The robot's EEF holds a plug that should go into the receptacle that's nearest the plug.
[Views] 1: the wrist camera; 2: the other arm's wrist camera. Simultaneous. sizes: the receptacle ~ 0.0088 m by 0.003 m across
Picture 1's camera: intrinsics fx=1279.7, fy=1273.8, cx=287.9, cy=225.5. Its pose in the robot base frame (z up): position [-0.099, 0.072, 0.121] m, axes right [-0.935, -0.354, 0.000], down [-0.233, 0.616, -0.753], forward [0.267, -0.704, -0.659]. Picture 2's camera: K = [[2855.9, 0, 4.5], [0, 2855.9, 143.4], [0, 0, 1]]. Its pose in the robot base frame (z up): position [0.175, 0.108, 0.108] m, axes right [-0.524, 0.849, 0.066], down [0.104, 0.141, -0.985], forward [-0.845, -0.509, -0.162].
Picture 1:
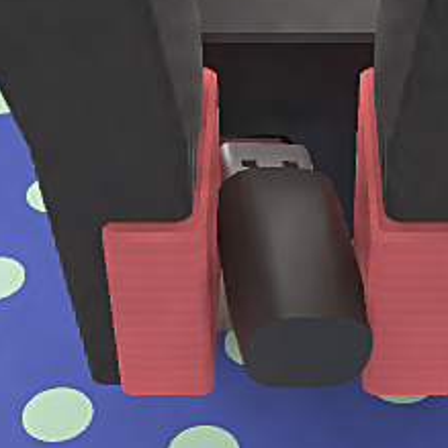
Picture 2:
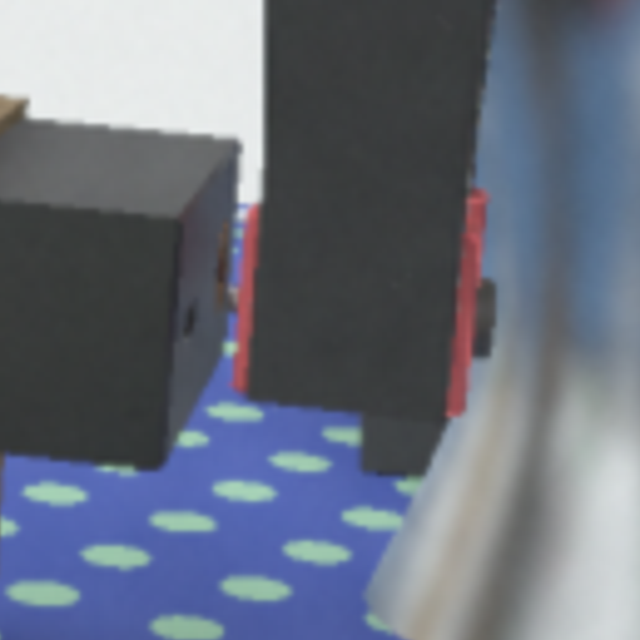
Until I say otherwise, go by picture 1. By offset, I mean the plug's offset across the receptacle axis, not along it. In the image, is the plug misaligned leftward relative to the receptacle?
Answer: No
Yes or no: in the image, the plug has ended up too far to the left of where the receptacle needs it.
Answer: No
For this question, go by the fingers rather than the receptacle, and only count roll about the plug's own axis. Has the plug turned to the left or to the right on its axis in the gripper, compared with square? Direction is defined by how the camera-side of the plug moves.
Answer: right
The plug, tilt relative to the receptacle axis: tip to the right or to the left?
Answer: left
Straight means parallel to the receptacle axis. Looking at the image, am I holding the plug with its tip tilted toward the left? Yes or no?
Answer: Yes
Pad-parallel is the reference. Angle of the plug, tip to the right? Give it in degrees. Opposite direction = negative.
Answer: -9
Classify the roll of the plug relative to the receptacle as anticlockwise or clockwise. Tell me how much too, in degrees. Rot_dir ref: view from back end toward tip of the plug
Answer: clockwise, 9°
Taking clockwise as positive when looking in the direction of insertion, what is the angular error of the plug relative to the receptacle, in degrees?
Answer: 9°
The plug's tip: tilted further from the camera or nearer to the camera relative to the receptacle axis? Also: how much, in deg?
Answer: further, 1°
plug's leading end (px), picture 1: [262, 152]
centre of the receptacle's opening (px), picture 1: [245, 146]
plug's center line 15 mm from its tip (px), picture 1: [288, 265]
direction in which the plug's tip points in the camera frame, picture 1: [-0.15, -0.65, 0.75]
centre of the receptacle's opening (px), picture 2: [190, 319]
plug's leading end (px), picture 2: [228, 299]
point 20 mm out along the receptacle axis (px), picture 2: [401, 341]
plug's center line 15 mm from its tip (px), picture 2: [385, 311]
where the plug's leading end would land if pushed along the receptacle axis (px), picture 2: [194, 296]
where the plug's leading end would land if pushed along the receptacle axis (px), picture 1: [263, 130]
